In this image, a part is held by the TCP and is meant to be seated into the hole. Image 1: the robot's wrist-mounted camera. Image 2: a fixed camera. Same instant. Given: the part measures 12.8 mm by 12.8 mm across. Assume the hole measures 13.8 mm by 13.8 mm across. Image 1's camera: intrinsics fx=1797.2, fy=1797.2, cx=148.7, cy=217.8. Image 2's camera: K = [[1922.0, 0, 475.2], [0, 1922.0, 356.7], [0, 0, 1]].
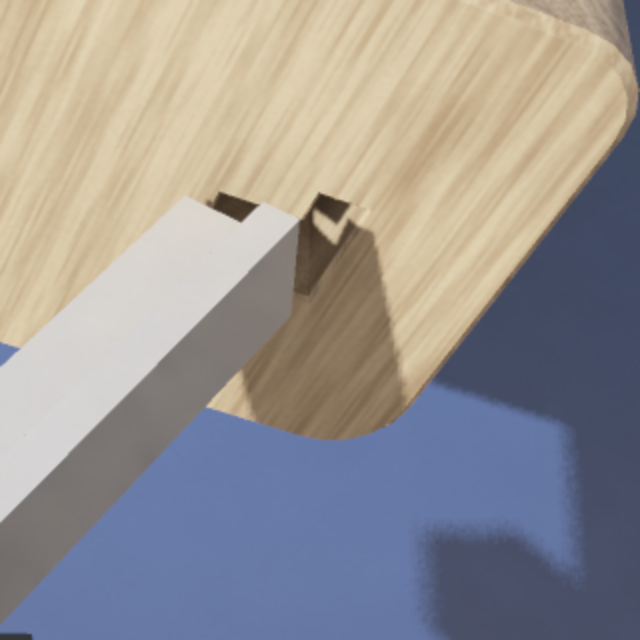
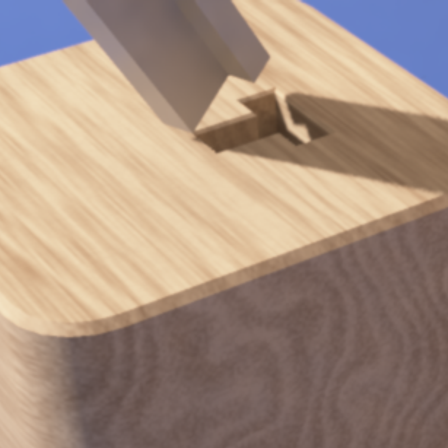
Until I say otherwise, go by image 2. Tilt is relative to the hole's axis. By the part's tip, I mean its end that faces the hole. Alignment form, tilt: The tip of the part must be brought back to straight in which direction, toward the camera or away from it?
The tip must be brought back 24° toward the camera.
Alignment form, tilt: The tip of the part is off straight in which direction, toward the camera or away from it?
The tip is off straight by 24° away from the camera.
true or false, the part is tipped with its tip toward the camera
false
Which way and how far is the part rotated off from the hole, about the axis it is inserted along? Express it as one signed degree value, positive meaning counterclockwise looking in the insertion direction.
+21°
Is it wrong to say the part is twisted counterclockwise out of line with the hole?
No
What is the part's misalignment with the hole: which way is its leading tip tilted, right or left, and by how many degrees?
Right, 21 degrees
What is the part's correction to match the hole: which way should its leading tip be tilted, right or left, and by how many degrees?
Left, 21 degrees
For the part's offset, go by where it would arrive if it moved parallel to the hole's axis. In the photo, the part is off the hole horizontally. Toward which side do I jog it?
The right side
